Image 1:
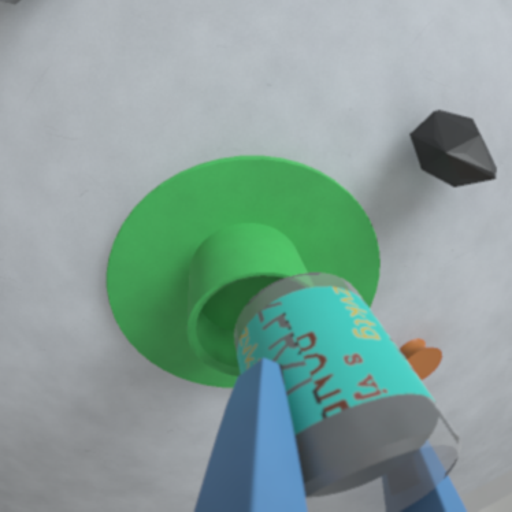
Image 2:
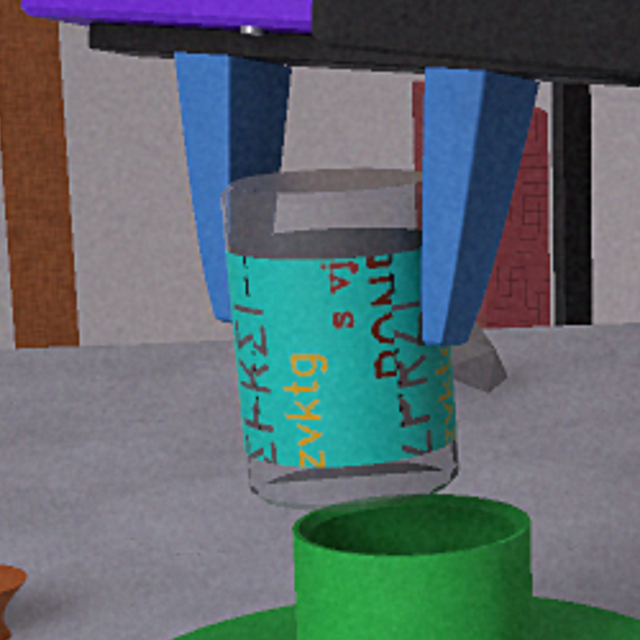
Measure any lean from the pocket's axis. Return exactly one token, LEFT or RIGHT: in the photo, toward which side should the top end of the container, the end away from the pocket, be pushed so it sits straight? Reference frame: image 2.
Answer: RIGHT
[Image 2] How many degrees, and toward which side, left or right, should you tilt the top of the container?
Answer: 2 degrees, right
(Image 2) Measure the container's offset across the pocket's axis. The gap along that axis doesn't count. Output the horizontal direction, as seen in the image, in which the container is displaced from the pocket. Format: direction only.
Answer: left
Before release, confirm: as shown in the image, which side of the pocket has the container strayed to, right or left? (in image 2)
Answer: Left
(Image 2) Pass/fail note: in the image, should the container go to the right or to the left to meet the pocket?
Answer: To the right
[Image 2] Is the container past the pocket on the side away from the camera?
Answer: No
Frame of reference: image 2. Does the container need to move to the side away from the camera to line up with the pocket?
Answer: Yes
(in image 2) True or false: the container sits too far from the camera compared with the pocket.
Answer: False
